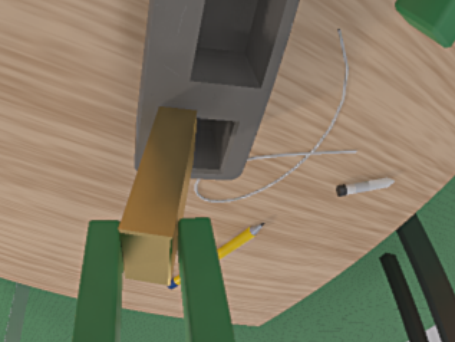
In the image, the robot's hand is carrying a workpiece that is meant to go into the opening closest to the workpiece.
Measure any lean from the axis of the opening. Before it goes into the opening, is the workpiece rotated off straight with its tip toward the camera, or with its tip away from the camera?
It's rotated with its tip away from the camera.

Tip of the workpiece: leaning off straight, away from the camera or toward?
Away

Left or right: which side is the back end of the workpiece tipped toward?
Left

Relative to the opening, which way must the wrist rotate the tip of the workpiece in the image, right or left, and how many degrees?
Left, 11 degrees

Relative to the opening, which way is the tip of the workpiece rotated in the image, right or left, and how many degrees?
Right, 11 degrees

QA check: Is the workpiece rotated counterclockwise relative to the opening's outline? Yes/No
Yes

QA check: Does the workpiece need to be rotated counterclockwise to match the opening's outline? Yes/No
No

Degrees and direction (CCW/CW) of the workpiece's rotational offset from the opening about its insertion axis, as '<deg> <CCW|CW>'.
7 CCW

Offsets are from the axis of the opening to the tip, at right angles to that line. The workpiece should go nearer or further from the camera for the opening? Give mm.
Further, 16 mm.

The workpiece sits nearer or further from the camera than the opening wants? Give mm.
Nearer, 16 mm.

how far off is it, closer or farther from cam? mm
closer, 16 mm

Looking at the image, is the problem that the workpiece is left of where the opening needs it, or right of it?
It's left of it.

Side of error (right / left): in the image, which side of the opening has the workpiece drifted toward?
Left

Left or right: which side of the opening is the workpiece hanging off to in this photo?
left
